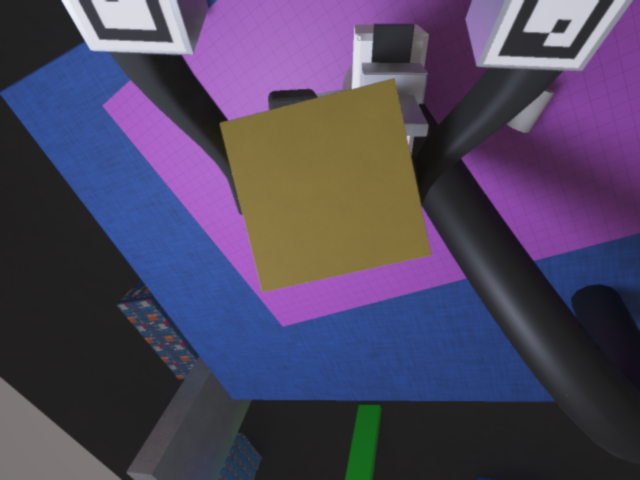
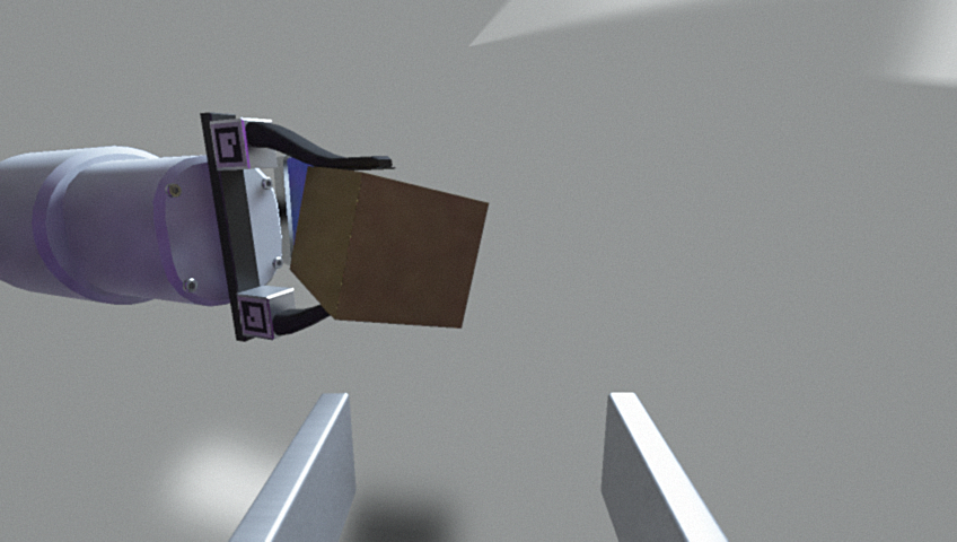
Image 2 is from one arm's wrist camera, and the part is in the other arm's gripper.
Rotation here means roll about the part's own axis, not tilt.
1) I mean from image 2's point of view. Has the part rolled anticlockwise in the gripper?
no
